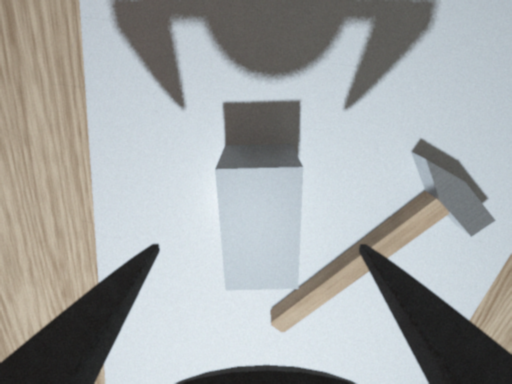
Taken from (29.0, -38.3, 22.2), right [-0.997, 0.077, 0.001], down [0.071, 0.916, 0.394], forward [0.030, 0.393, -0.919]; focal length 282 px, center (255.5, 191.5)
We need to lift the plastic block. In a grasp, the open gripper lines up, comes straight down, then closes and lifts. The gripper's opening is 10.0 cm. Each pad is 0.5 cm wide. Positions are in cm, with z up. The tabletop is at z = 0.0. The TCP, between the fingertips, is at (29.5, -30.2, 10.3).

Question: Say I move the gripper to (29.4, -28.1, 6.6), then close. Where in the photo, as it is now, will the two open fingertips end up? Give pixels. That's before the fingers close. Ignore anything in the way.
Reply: (184, 241) and (338, 241)

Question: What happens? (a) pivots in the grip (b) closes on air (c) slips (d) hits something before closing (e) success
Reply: b
